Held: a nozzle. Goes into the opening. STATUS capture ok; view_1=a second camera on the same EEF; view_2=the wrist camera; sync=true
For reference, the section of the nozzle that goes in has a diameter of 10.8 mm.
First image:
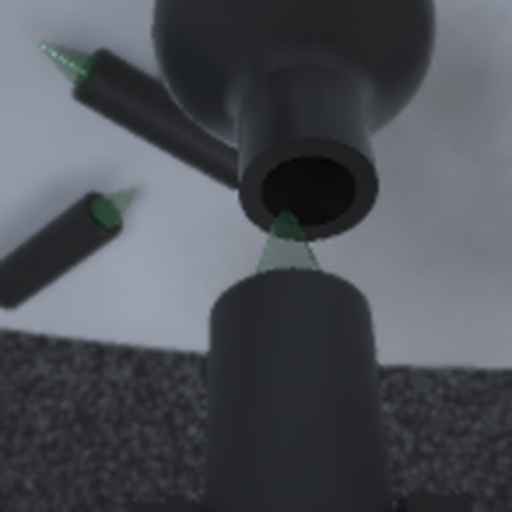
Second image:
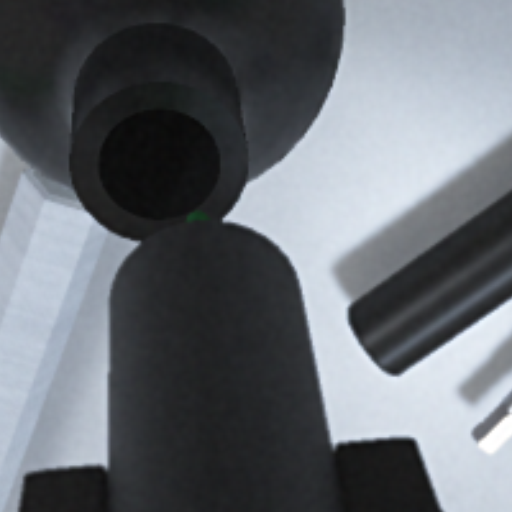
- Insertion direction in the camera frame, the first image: [0.00, -0.53, 0.85]
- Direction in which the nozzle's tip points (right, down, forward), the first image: [0.00, -0.53, 0.85]
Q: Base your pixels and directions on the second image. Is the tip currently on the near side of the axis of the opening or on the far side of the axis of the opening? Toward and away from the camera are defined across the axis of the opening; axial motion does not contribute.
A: Far side
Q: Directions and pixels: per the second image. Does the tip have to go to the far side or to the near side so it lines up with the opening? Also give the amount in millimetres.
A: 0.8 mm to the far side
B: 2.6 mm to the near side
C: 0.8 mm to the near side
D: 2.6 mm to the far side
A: B
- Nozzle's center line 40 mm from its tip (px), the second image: [220, 468]
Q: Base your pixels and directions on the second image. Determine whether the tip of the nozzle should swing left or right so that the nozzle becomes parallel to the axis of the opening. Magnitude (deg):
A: 0 deg
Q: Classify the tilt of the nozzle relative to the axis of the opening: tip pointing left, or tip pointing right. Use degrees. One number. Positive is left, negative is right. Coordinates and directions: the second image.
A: 0
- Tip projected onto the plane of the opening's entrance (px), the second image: [194, 186]
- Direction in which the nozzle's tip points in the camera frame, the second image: [-0.04, -0.52, 0.86]
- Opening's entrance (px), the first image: [308, 192]
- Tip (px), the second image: [197, 220]
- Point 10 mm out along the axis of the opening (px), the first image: [313, 248]
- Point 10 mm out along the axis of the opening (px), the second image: [161, 211]
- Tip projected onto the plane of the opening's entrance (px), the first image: [283, 176]
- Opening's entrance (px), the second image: [159, 165]
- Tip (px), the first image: [285, 218]
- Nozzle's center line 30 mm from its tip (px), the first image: [295, 432]
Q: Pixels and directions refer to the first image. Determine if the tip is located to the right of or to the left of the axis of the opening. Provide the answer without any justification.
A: Left
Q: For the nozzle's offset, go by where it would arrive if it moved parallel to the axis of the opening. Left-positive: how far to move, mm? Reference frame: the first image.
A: -3.1 mm
